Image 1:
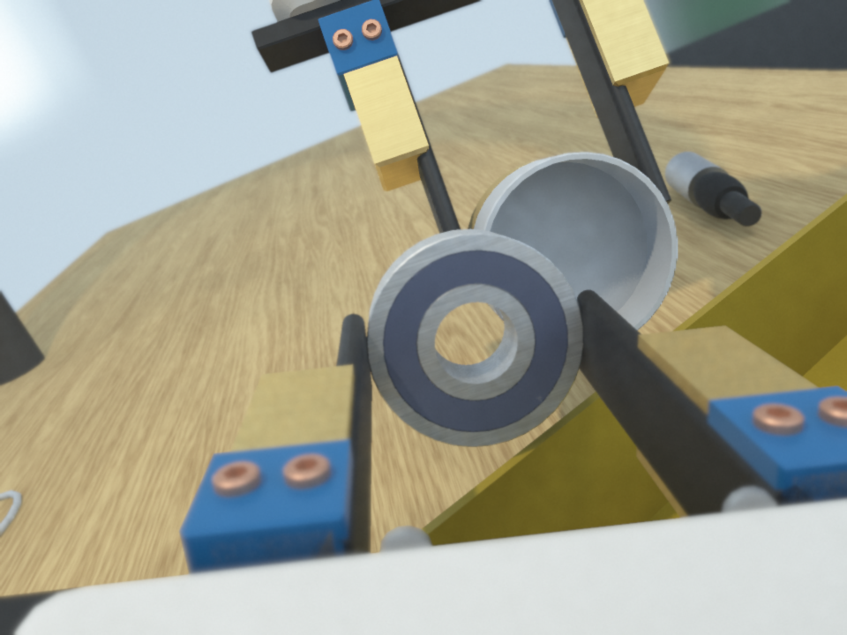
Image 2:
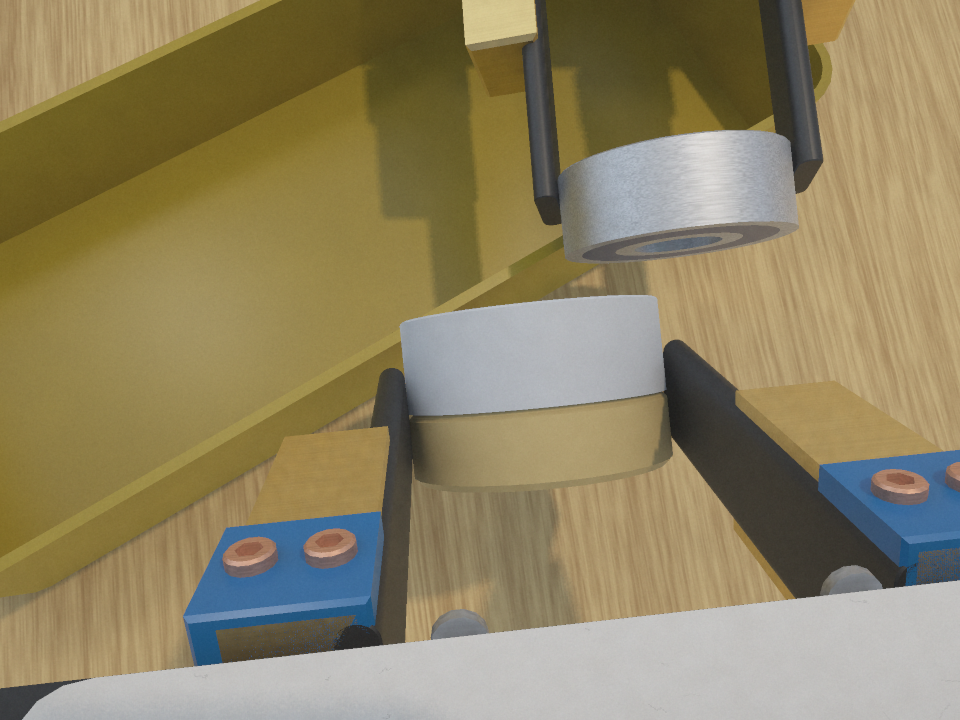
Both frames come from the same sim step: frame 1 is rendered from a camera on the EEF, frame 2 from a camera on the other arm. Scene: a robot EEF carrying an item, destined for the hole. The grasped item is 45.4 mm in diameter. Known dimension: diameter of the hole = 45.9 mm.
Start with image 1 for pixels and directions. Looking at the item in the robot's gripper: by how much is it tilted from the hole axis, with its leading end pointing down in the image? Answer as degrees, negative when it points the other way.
0.0

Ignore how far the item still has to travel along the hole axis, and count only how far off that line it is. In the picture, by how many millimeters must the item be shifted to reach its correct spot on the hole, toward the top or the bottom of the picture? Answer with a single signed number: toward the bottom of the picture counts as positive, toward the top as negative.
-15.7 mm

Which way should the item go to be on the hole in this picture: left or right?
right

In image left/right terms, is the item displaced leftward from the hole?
Yes
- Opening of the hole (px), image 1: (579, 255)
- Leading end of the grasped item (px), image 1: (467, 328)
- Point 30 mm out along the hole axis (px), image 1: (621, 268)
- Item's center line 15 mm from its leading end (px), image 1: (475, 342)
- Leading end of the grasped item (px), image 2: (678, 244)
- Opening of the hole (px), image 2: (527, 311)
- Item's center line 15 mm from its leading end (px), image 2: (670, 170)
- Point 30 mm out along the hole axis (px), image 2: (511, 156)
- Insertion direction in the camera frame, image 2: [0.10, 1.00, -0.01]
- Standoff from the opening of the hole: 10.8 mm
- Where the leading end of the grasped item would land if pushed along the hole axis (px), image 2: (683, 298)
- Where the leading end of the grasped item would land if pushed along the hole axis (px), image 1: (461, 320)

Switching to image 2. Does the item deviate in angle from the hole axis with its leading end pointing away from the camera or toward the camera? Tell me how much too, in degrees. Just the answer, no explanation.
0.0 degrees
